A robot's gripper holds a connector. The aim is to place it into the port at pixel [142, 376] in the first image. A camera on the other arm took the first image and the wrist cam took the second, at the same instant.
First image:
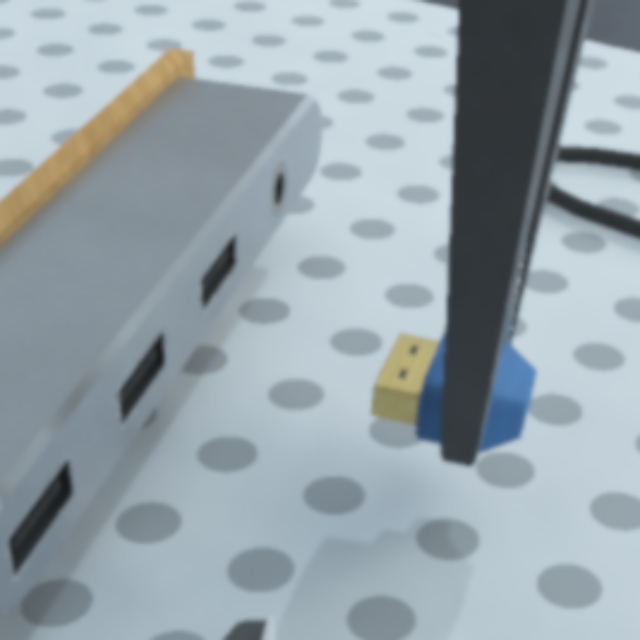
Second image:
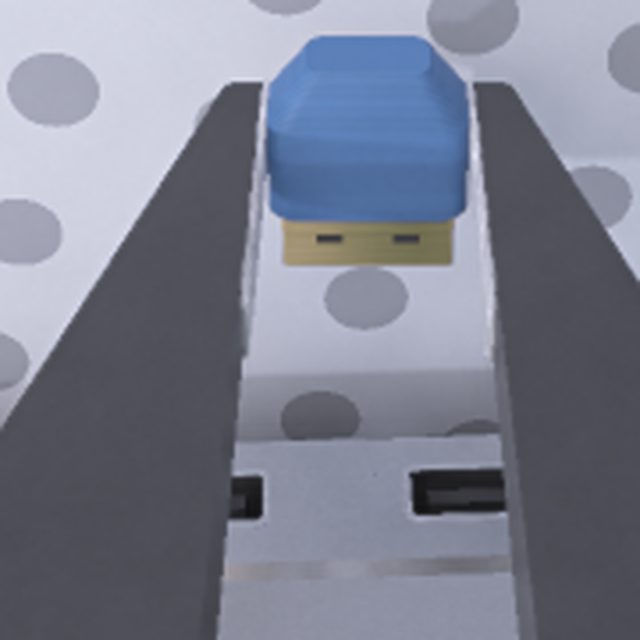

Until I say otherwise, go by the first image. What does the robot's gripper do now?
Tilt the connector's back end 3 degrees toward the top of the picture, pivoting on its leading end. Twist it 2 degrees anticlockwise, as seen from its back end. Move the connector 7 mm toward the bottom of the picture and 13 mm toward the viewer. Then slide it straight in.
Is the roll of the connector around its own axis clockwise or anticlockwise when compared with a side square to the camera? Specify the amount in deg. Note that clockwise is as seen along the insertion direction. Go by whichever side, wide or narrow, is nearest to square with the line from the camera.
32 degrees anticlockwise
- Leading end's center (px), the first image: (385, 372)
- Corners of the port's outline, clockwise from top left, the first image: (162, 330), (165, 363), (121, 426), (117, 391)
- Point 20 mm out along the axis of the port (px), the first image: (259, 396)
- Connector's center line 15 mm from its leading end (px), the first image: (470, 391)
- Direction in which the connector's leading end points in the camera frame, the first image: [-0.97, -0.21, 0.07]
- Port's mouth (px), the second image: (489, 490)
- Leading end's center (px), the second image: (367, 249)
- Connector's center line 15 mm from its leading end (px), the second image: (367, 135)
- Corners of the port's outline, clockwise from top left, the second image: (409, 470), (563, 466), (571, 510), (412, 515)
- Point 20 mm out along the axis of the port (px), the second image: (495, 369)
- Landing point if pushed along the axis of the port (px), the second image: (368, 484)
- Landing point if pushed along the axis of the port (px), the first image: (175, 338)
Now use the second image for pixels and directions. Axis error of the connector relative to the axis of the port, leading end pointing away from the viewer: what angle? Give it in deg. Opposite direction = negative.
-3
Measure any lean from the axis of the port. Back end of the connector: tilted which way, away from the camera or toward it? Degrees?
Away from the camera, 3°
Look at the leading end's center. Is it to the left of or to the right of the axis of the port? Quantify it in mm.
15 mm left
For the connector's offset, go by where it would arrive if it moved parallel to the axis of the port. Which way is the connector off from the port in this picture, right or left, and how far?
Left, 15 mm
